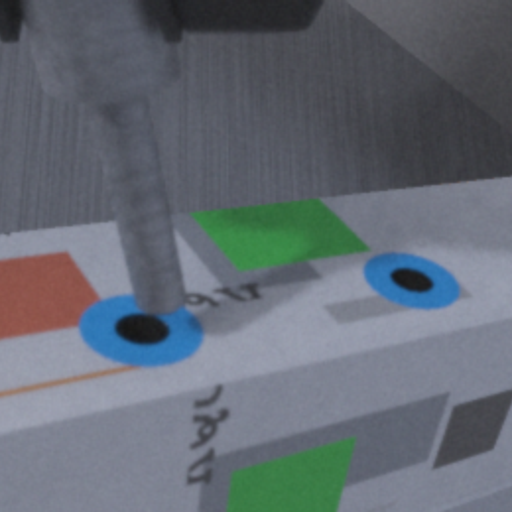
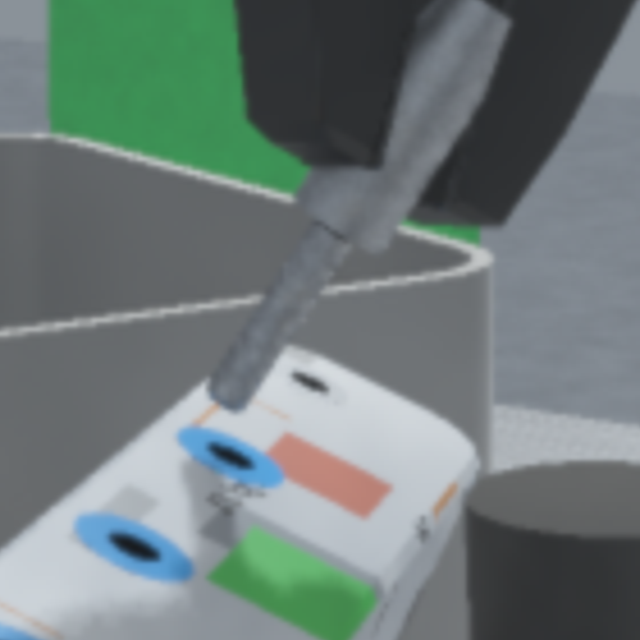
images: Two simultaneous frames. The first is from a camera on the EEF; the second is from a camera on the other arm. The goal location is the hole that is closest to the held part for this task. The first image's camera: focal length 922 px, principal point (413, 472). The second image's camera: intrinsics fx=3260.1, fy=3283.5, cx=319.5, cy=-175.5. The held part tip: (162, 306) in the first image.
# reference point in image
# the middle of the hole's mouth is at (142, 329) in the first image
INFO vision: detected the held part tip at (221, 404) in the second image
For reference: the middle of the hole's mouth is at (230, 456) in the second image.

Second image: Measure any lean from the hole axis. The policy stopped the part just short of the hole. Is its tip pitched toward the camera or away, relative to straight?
Its tip is pitched toward the camera.
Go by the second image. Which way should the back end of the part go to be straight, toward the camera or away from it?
Toward the camera, by 10°.
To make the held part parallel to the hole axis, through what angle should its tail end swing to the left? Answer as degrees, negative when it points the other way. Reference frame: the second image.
9
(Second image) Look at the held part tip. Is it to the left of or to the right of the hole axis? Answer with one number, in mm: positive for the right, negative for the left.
-3
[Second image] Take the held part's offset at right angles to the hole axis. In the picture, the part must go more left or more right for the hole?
More right
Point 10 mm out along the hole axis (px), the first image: (147, 223)
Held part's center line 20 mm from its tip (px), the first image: (105, 45)
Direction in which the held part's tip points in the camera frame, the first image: [0.00, 0.73, 0.69]
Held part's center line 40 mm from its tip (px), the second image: (476, 9)
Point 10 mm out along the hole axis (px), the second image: (276, 353)
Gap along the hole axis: 4 mm
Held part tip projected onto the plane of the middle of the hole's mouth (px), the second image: (203, 444)
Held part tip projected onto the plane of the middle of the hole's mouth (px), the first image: (160, 345)
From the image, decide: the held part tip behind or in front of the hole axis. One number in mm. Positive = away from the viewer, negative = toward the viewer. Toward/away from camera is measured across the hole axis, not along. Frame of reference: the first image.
-2
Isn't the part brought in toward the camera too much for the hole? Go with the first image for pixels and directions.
Yes
